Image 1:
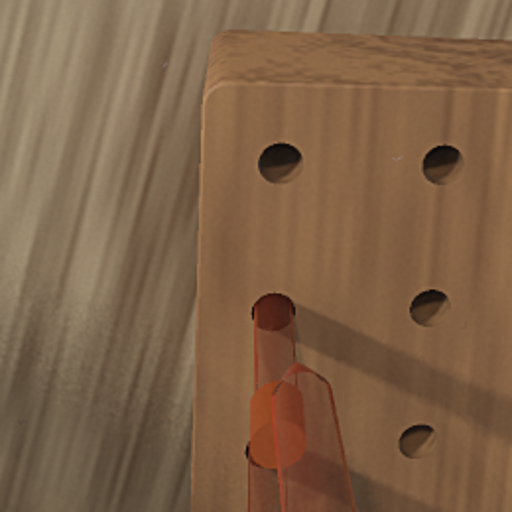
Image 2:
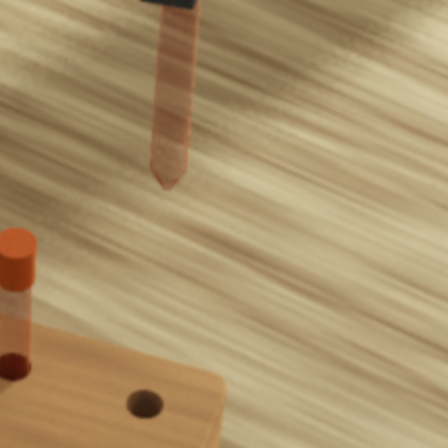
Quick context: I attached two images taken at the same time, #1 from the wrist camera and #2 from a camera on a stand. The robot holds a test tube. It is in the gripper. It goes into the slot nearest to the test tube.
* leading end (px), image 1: (297, 368)
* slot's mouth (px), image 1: (280, 163)
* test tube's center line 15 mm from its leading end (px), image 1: (307, 434)
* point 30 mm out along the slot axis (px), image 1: (284, 225)
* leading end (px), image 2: (166, 187)
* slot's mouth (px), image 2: (144, 404)
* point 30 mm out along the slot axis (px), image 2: (151, 325)
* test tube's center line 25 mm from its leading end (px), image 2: (172, 112)
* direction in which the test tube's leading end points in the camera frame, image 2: [0.03, 0.63, 0.78]
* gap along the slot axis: 0.078 m
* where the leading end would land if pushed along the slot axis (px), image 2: (147, 406)
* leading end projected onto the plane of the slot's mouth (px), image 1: (282, 160)

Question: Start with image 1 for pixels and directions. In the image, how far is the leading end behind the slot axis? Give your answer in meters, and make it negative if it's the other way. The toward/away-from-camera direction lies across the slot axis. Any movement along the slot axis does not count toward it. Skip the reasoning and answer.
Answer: -0.001

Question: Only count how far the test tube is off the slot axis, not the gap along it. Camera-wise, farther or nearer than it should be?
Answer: Nearer
